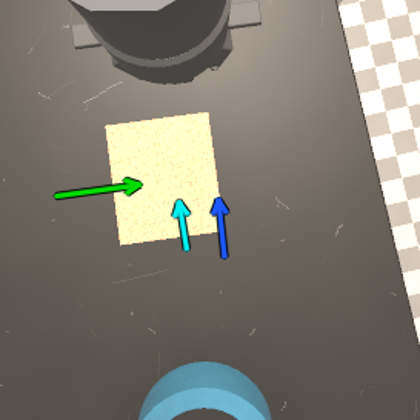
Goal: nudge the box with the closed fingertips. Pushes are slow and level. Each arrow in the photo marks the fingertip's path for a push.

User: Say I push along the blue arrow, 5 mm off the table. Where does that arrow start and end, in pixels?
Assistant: From [224, 256] to [218, 200]

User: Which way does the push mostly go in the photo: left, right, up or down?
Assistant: up

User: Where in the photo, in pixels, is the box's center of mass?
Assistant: [169, 175]

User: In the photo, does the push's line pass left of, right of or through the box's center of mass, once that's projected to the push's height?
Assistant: Right of it

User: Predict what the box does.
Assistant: It slides, and turns counterclockwise by about 10° (seen from above).
